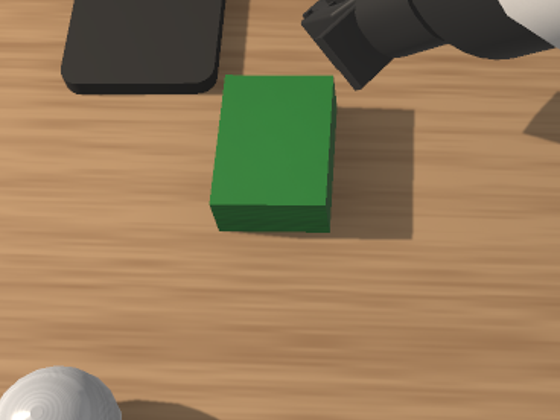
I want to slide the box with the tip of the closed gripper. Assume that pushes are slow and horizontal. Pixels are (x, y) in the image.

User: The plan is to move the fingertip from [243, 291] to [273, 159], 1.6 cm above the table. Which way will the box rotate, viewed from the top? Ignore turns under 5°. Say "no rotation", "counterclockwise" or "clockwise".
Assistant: no rotation
